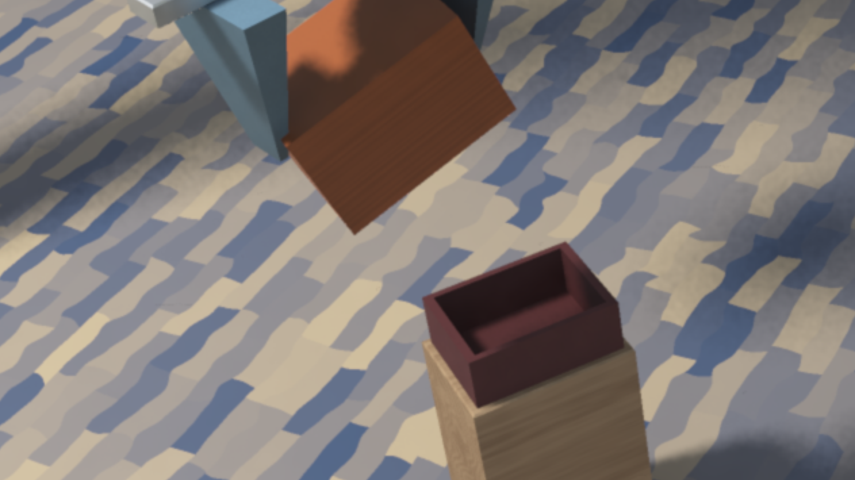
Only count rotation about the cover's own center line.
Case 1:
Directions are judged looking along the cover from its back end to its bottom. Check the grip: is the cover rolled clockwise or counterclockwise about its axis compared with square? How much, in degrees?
clockwise, 14 degrees
